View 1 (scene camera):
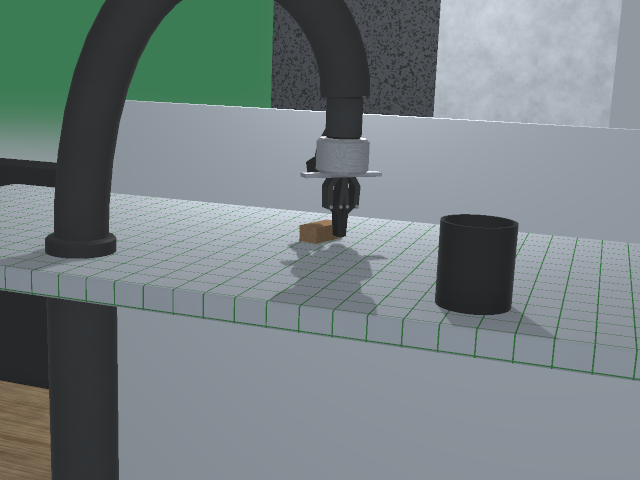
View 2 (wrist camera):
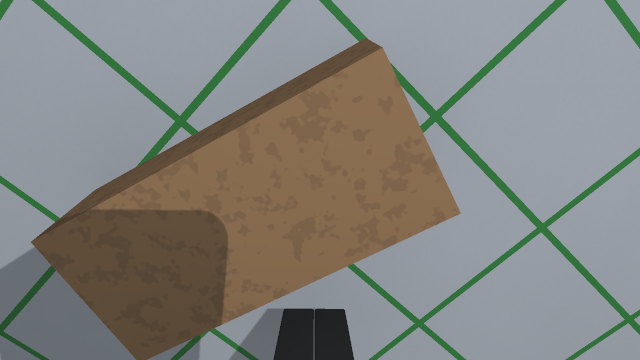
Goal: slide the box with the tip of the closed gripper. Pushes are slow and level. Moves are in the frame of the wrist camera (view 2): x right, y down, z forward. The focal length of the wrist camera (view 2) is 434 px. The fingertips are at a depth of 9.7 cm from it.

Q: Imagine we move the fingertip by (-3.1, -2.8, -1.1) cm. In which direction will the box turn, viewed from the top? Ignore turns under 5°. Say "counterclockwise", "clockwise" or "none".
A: clockwise
